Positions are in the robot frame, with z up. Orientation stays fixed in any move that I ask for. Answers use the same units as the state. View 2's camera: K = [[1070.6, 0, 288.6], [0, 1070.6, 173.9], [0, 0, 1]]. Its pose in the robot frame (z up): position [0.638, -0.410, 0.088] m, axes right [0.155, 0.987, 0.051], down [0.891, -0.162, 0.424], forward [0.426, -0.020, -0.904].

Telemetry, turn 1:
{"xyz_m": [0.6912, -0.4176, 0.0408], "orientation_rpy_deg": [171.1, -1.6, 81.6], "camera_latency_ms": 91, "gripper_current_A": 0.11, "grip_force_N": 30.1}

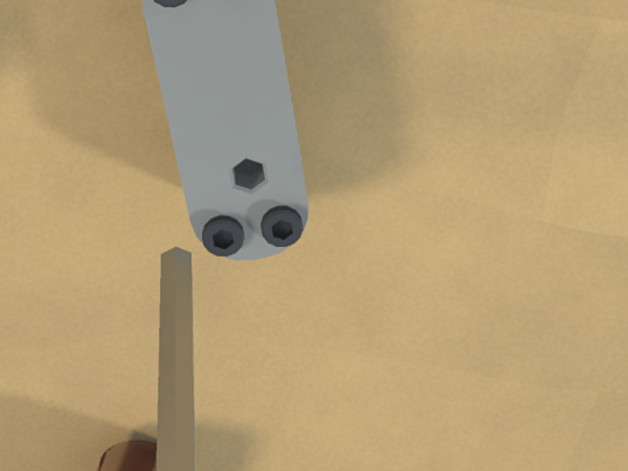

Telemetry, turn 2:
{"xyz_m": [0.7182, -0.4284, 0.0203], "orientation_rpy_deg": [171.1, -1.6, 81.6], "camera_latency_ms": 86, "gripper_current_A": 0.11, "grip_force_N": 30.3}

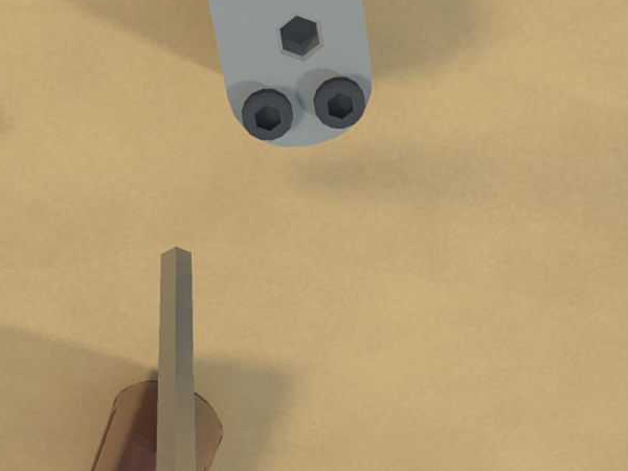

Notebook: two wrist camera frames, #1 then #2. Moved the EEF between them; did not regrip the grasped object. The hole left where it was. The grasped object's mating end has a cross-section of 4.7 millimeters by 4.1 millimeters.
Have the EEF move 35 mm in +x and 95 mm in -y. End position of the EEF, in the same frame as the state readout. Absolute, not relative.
[0.7532, -0.5234, 0.0203]
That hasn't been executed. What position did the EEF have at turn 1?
[0.6912, -0.4176, 0.0408]
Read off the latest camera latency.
86 ms
